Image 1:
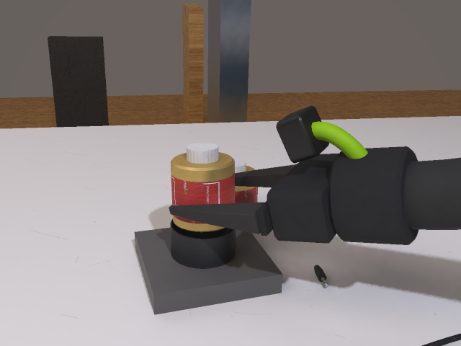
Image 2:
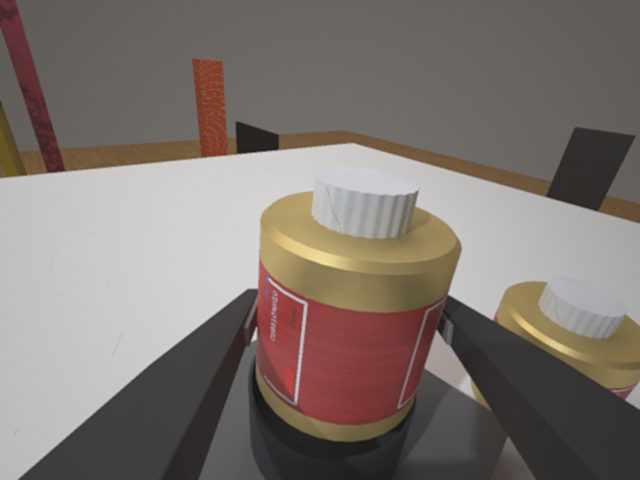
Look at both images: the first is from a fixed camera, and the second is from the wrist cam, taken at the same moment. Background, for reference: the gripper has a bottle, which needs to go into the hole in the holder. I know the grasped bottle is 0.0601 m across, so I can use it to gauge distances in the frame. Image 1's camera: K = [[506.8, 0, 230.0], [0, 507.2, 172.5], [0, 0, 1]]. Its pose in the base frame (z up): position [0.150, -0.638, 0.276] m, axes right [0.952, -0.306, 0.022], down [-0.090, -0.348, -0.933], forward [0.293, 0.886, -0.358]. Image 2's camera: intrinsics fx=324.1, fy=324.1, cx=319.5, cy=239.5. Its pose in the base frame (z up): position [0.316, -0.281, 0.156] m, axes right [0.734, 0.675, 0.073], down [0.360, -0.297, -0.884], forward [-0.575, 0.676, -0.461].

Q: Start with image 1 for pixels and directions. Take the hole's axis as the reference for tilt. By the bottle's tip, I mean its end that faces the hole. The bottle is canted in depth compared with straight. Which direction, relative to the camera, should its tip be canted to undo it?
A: Away from the camera

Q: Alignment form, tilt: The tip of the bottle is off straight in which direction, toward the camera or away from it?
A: The tip is off straight by 3° toward the camera.

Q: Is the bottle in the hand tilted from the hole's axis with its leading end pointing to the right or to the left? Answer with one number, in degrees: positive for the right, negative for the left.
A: 1

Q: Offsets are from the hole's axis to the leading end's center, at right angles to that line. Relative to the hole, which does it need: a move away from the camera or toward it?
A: toward
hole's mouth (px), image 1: [203, 223]
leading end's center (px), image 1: [203, 220]
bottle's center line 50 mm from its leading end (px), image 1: [202, 171]
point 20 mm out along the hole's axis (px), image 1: [203, 204]
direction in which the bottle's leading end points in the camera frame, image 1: [0.00, 0.95, 0.31]
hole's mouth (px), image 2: [332, 373]
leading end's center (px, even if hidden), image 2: [335, 368]
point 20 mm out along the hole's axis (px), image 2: [337, 334]
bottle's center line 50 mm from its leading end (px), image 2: [354, 253]
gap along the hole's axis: 3.1 mm
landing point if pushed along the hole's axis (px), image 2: [334, 373]
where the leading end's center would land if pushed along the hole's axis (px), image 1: [203, 223]
